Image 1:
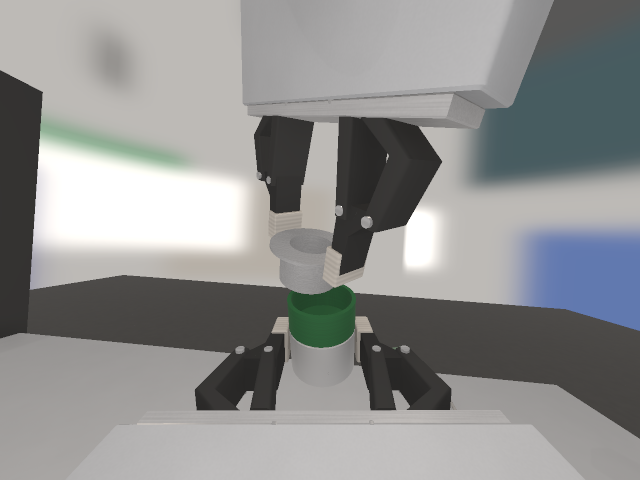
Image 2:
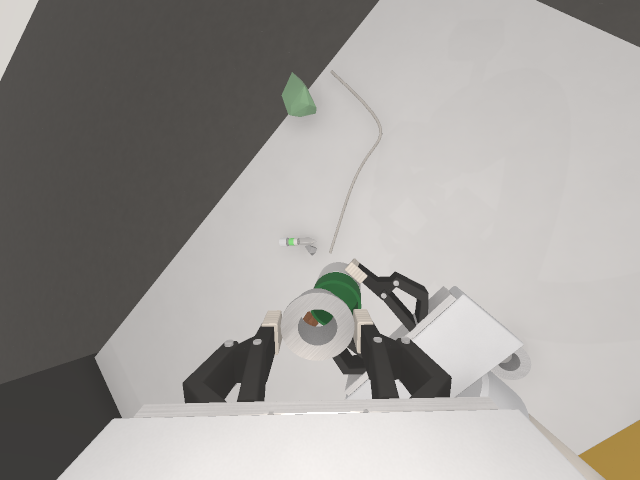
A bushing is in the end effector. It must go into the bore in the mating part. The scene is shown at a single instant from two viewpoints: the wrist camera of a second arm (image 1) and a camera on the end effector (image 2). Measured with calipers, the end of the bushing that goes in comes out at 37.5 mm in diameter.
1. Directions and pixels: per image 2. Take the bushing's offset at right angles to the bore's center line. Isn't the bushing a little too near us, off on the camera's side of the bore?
No
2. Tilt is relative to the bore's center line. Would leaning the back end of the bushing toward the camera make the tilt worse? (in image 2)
Yes
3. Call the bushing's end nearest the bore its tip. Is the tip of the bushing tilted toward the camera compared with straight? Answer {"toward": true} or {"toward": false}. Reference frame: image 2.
{"toward": false}
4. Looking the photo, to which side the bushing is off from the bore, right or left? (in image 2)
Left
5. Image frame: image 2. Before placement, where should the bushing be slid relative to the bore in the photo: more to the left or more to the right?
It should be slid more to the right.
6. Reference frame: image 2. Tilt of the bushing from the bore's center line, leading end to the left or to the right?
left
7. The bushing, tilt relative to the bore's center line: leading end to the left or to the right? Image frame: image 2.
left
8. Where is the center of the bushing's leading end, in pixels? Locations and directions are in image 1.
[308, 276]
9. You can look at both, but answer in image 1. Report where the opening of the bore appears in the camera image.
[321, 296]
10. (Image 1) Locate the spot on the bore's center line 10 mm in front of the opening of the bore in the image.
[321, 282]
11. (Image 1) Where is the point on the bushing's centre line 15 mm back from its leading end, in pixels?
[310, 256]
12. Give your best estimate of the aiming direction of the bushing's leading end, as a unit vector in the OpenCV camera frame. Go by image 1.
[-0.11, 0.91, 0.40]
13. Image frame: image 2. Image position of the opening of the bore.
[334, 305]
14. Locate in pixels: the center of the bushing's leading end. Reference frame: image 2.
[317, 310]
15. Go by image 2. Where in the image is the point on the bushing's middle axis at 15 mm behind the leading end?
[317, 320]
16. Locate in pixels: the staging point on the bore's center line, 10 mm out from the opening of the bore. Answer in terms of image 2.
[333, 311]
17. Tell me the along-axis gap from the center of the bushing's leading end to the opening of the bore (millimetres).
9.6
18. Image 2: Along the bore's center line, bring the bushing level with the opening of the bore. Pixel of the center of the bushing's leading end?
[319, 305]
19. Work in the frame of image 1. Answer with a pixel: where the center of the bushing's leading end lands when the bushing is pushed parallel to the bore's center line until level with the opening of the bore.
[308, 289]
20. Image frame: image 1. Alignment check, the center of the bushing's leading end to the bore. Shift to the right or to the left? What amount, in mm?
8.1 mm right
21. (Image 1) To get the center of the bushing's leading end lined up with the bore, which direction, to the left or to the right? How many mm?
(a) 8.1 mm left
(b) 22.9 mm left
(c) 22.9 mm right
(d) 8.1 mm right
d
